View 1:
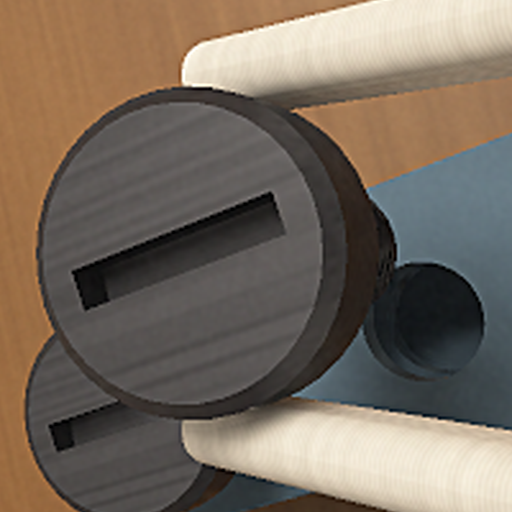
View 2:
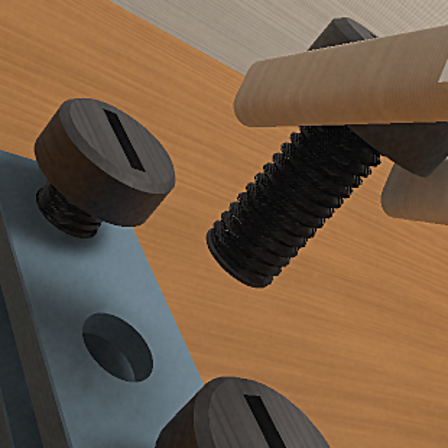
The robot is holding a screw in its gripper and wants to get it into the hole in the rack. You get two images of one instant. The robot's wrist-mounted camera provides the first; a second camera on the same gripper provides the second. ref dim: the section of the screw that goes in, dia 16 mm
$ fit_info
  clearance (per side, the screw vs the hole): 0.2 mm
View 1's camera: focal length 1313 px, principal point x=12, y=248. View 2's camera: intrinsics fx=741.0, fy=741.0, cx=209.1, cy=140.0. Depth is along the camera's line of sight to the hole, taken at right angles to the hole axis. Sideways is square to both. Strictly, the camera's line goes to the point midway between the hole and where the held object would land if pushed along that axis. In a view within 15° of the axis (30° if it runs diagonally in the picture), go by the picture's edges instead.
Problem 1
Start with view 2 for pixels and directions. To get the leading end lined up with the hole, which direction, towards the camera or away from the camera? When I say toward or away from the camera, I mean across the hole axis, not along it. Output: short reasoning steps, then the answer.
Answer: View 2: leading end at x=236, y=259, hole at x=118, y=346
View 1: leading end at x=334, y=252, hole at x=421, y=321
Let g be the gap along the axis, d the offset away from view 2's camera, and s the offset to the right in view 2
s ≈ 5.8 mm
In view 2 it looks 26.7 mm out along the axis: 0.82 g + 0.58 d - 0.01 s = 26.7
In view 1 it looks -10.4 mm across the axis (down is positive): -0.71 d - 0.71 s = -10.4
Solving: g = 26.4 mm, d = 8.8 mm
So: Towards

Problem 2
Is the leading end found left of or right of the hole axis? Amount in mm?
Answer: Right, 5.8 mm

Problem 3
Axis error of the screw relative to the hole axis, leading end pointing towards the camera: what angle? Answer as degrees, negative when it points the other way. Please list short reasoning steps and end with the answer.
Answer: Leading end at x=236, y=259
30 mm back along its center line: x=338, y=145
If it were straight, that would be at x=338, y=146
The difference has a component of 0.5 px away from the camera
At about 1.26 px/mm, that's 0.5 / 1.26 = 0.4 mm
Its rear end leans asin(0.4 / 30) = 1° that way, so its leading end points towards the camera
So: 1
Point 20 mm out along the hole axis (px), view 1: x=385, y=329
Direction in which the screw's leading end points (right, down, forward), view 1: [0.51, 0.00, 0.86]
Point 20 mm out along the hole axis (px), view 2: x=179, y=277
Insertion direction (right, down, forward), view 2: [-0.60, 0.73, 0.33]
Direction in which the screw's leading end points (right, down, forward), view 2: [-0.60, 0.74, 0.31]
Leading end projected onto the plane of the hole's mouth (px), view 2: x=157, y=347
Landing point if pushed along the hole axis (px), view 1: x=387, y=251

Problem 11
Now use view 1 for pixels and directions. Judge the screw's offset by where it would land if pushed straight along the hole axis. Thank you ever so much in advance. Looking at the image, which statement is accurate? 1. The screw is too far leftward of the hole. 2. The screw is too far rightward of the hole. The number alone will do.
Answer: 1
